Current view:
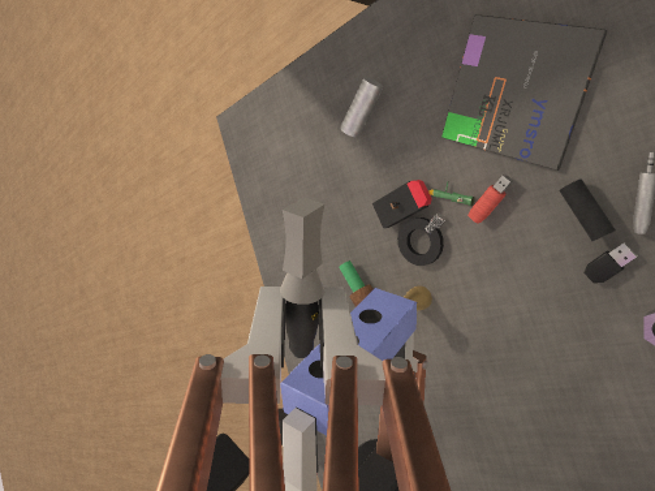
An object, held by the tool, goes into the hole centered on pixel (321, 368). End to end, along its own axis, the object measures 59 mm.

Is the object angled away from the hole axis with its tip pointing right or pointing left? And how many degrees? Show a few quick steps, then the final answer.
Tip at (301, 352)
50 mm back along its center line: (303, 231)
If it were straight, that would be at (289, 231)
The difference has a component of 13.8 px right
At about 3.15 px/mm, that's 13.8 / 3.15 = 4.4 mm
Its back end leans asin(4.4 / 50) = 5° that way, so its tip points left
Answer: left, 5 deg
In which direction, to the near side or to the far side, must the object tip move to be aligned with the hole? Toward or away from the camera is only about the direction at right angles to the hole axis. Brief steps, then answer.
Tip at (301, 352), hole at (321, 368)
Gap along the axis ≈ 19.4 mm
Pushed straight in, it lands at (305, 392)
Its miss has a component of 21.9 px to the near side
Scale that way ≈ 1.92 px/mm
Offset = 21.9 / 1.92 = 11.4 mm
Answer: far side
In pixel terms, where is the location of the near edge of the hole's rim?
(322, 378)
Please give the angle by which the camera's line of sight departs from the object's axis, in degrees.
48 deg
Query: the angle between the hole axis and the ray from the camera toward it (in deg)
46 deg
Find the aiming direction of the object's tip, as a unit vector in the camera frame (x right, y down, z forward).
[-0.01, 0.89, 0.46]
